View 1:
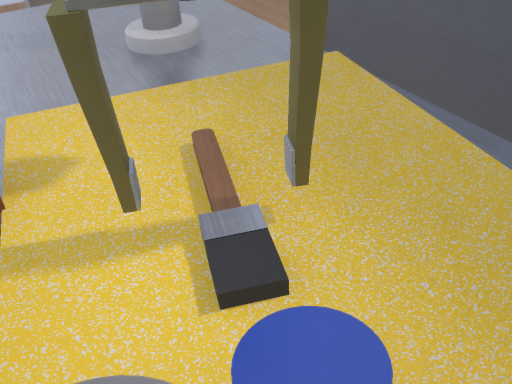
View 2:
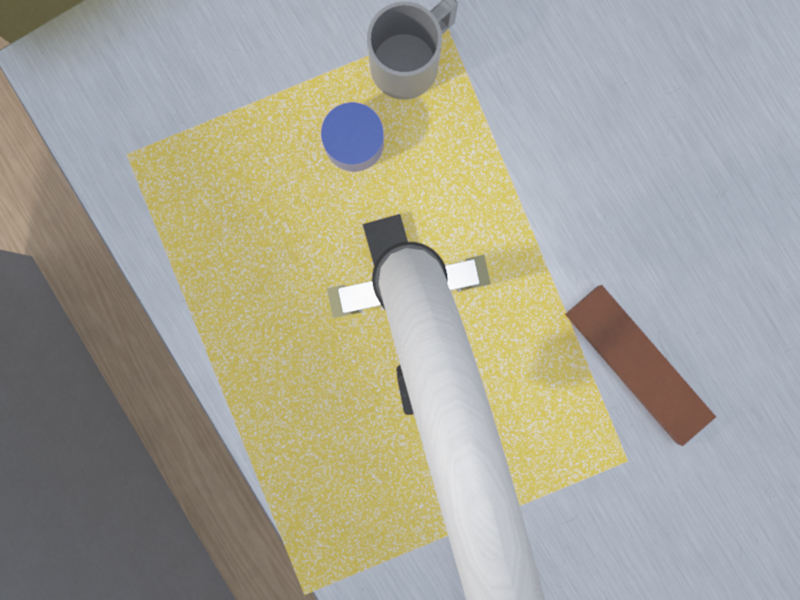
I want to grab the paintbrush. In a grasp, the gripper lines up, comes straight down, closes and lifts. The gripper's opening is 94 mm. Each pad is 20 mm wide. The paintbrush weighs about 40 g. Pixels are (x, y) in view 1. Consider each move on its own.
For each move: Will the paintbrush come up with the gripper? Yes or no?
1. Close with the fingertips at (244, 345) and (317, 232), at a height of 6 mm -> No
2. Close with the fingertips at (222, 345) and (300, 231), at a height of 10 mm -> No
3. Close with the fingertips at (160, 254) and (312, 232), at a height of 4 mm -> Yes
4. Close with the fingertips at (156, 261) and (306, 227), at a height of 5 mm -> Yes
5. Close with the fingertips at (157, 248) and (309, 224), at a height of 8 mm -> Yes
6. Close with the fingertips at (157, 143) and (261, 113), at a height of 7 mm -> No
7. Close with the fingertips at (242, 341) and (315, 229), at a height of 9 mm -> No
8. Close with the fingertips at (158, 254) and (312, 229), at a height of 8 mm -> Yes
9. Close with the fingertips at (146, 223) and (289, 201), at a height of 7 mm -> Yes
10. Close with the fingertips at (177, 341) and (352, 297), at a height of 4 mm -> No
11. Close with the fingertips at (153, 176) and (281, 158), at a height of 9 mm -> Yes
